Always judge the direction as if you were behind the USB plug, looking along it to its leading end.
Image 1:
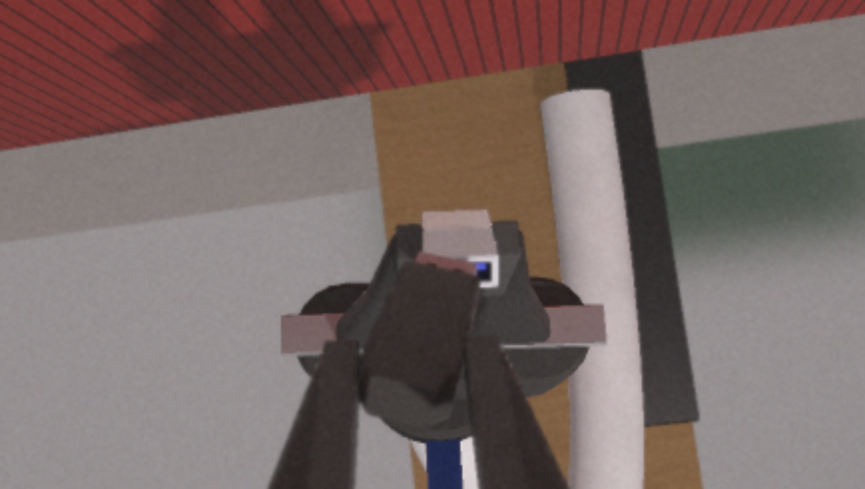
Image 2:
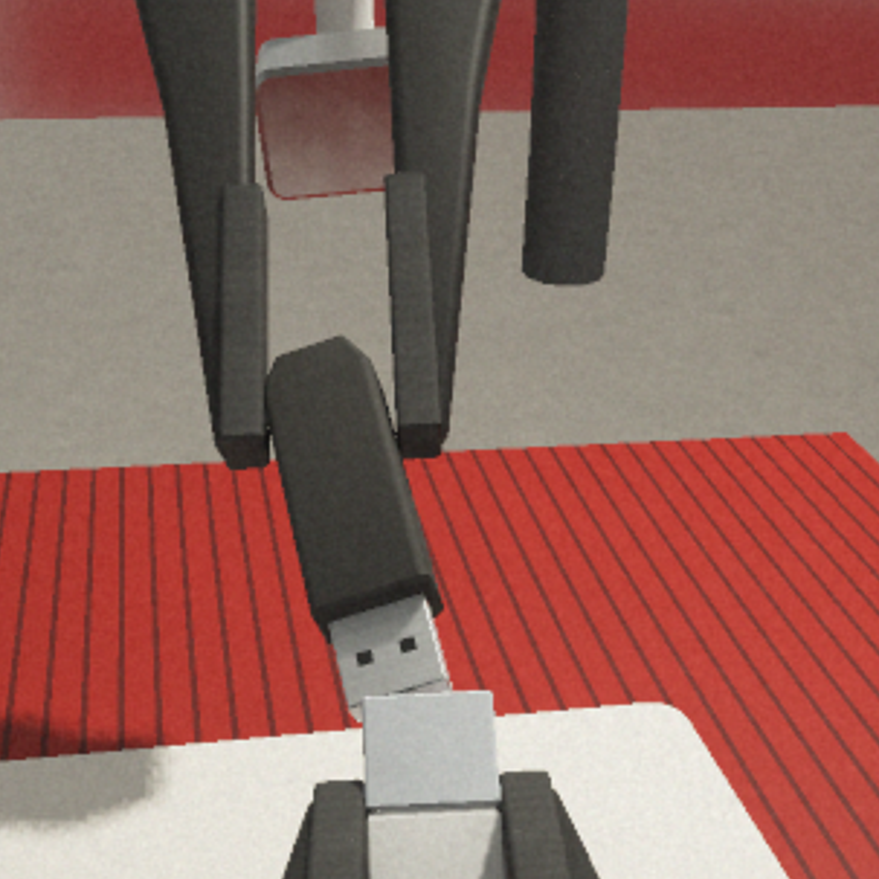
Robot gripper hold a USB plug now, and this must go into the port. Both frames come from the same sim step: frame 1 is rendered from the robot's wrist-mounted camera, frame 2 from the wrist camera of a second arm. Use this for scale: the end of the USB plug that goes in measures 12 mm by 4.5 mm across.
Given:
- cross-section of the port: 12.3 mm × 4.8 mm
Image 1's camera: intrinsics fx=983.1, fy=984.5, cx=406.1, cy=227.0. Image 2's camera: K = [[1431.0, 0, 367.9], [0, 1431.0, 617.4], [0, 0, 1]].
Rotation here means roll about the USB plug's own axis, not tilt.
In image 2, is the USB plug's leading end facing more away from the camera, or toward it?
toward

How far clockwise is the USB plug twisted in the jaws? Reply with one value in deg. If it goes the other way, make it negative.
11
